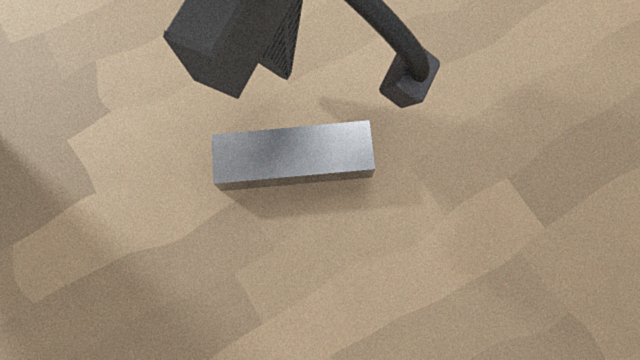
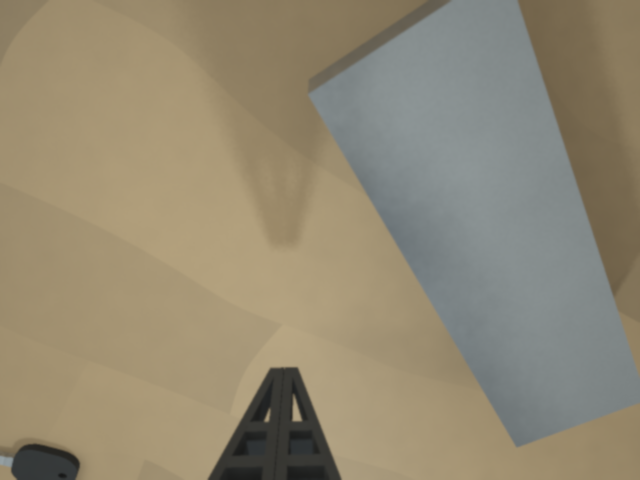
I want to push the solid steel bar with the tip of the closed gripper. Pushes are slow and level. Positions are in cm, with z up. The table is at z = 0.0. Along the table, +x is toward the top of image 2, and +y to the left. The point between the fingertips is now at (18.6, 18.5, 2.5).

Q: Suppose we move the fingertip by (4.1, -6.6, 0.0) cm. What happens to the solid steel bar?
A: It slides along with almost no turn.

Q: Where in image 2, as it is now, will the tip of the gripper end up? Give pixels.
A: (522, 261)
